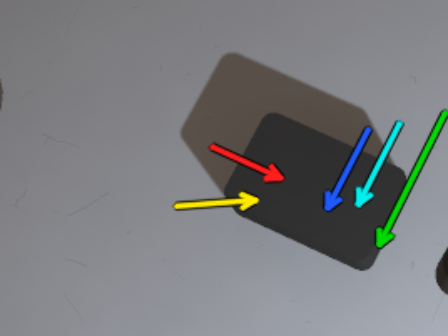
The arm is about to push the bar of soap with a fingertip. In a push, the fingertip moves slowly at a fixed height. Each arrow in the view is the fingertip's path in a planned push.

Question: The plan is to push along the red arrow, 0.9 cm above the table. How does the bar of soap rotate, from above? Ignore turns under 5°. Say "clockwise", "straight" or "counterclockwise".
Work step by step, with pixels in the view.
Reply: The push goes from [212, 147] to [280, 178].
In the view, it goes mostly right.
The center of mass is at [318, 191].
The push's line passes through the center of mass.
Pushing right, through the center of mass, slides it with almost no turn.
Answer: straight
